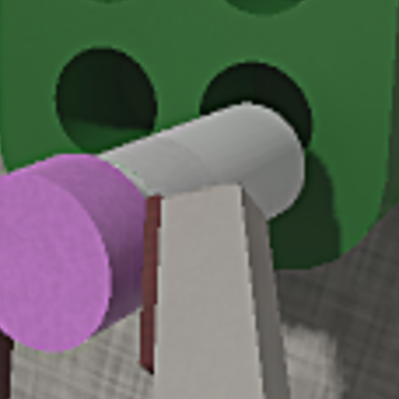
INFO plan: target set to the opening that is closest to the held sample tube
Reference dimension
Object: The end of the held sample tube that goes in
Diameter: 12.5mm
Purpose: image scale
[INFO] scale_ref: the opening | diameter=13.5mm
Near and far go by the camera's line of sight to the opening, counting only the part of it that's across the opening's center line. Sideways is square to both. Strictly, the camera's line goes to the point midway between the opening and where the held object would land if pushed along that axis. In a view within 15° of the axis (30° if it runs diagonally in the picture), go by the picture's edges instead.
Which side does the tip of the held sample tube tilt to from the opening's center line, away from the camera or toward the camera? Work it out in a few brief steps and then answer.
If it were straight, the held sample tube would be seen about 25° from end-on
It's seen about 30° from end-on
Its back end leans 30 - 25 = 5° away from the camera, so its tip points toward the camera
Final answer: toward
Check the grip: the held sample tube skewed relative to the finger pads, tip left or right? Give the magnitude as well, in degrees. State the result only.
right, 12°
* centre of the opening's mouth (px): (254, 121)
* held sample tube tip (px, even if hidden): (255, 159)
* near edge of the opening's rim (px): (303, 92)
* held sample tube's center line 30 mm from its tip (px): (95, 234)
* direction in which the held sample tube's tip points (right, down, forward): [0.46, -0.32, 0.83]
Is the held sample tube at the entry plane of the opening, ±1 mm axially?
no
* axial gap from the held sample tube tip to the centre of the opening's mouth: 4.5 mm
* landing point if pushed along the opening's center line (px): (270, 150)
